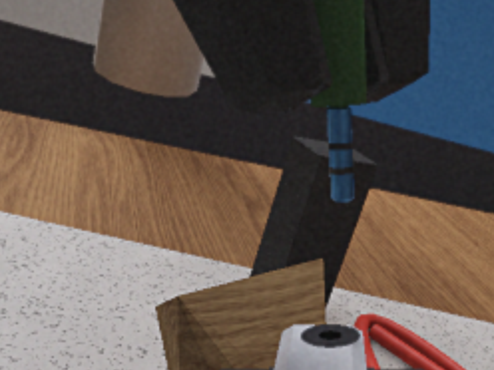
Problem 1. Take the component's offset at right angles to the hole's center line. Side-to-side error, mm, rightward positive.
2.0 mm

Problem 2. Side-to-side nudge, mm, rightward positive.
-2.0 mm

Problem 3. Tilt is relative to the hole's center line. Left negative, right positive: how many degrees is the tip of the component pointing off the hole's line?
2.7°

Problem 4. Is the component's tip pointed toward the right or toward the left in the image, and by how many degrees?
Toward the right, 2.7°
